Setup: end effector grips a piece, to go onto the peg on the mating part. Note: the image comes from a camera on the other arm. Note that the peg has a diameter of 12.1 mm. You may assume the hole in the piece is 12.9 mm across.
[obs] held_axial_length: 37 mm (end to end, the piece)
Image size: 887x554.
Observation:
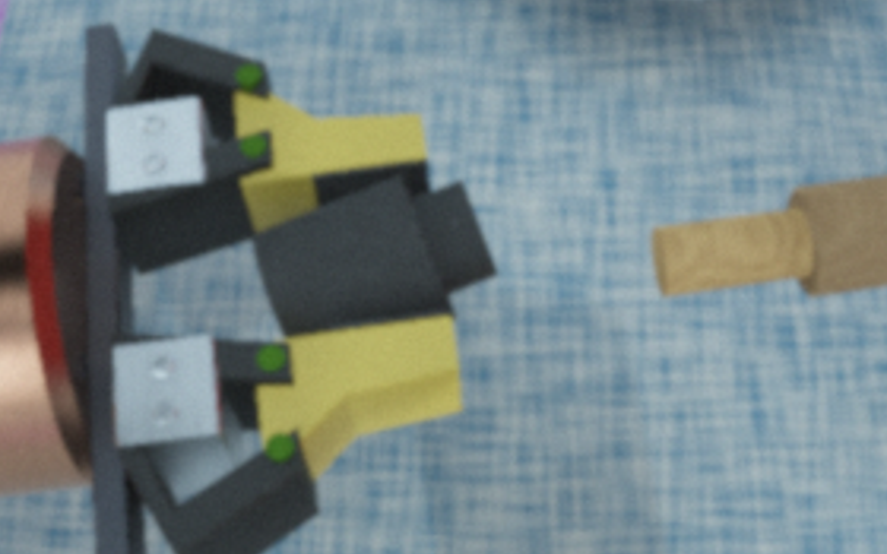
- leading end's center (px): [480, 227]
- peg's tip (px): [659, 262]
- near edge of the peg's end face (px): [665, 262]
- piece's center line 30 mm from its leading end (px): [319, 290]
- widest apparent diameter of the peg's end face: 70 px
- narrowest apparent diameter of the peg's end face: 13 px
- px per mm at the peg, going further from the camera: 1.1
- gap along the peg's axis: 29.2 mm
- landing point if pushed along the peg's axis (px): [646, 205]
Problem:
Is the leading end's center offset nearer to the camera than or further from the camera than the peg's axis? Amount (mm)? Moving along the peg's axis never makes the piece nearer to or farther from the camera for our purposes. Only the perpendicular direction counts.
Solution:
Hard to tell from this view: somewhere between 2.0 mm further and 15.0 mm further. I'd look again from closer, or from another side.
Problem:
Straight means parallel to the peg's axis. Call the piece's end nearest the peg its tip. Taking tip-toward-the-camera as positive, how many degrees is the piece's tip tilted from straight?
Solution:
3.4 degrees
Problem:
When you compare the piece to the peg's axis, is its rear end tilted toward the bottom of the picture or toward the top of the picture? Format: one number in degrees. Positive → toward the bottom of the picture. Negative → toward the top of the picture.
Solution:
13.6
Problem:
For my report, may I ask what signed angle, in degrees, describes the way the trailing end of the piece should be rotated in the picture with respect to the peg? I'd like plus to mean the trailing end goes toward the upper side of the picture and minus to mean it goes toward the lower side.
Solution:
+13.6°
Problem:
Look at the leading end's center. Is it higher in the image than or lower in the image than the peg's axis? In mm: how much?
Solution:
higher, 10.0 mm
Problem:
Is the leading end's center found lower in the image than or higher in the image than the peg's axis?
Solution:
higher
